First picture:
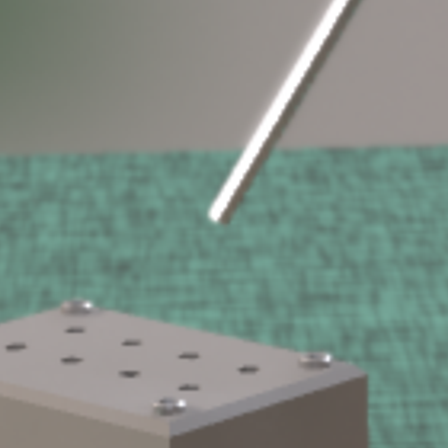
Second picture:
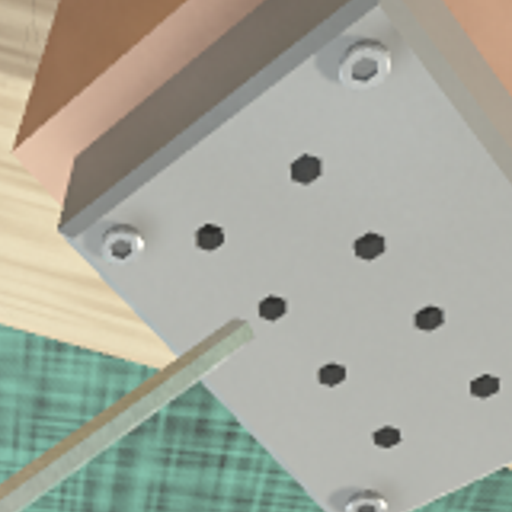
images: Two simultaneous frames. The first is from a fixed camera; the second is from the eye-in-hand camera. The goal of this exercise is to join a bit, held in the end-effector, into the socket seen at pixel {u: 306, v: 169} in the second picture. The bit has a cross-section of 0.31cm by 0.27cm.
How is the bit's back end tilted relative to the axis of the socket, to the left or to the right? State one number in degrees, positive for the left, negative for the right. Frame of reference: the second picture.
31
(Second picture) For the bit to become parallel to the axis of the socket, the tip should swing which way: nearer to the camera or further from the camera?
Nearer
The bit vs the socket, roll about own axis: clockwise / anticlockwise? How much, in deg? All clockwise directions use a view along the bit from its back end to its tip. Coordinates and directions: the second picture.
Unclear from this view: somewhere between 6 deg anticlockwise and 33 deg anticlockwise. I'd look again from closer, or from another side.
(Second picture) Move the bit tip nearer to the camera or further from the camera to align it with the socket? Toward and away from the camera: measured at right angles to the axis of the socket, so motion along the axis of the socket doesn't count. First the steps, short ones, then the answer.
The second picture: tip at (241, 331), socket at (306, 169)
The first picture: tip at (219, 220), socket at (189, 387)
Let g be the gap along the axis, d the offset away from the second picture's camera, and s the offset to the right in the second picture
s ≈ -5.8 mm
In the second picture it looks 14.4 mm out along the axis: 0.46 g + 0.89 d + 0.04 s = 14.4
In the first picture it looks 23.4 mm out along the axis: 0.96 g + 0.27 d - 0.04 s = 23.4
Solving: g = 22.8 mm, d = 4.6 mm
Final answer: Nearer
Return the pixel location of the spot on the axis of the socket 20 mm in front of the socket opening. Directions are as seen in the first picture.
(185, 249)
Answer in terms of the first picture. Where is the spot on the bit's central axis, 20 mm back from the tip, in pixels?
(291, 99)
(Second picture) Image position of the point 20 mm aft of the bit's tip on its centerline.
(118, 420)
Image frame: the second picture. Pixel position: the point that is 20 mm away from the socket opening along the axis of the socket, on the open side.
(305, 270)
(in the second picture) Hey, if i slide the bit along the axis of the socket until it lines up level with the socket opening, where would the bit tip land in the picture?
(248, 213)
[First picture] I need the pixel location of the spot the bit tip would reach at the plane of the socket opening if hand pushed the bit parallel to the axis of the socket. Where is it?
(223, 376)
